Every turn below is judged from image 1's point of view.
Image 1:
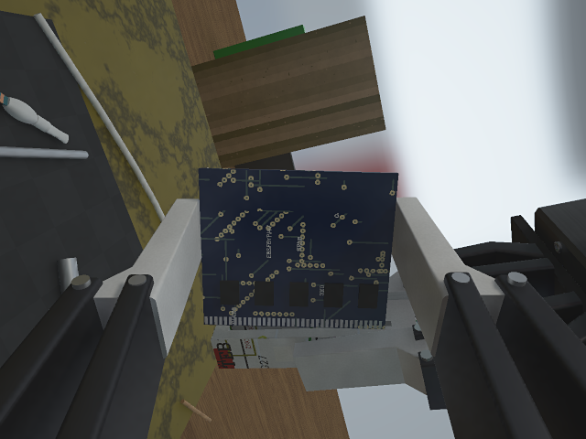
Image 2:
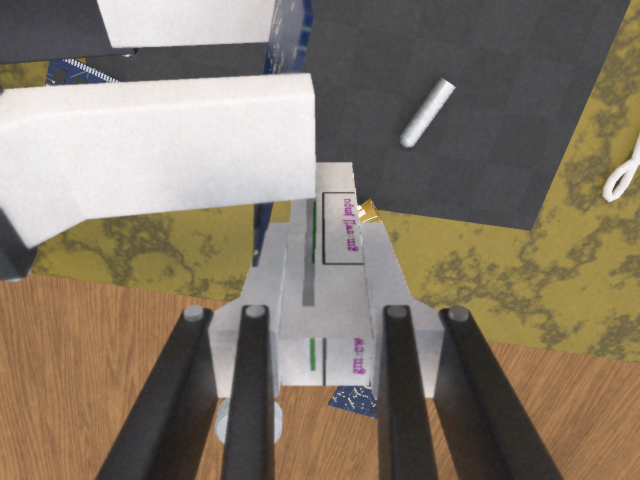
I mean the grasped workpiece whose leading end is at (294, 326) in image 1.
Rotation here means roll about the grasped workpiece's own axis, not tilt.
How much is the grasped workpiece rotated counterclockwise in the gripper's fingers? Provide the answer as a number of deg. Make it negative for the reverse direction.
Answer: -1
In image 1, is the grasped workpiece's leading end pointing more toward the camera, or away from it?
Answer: away
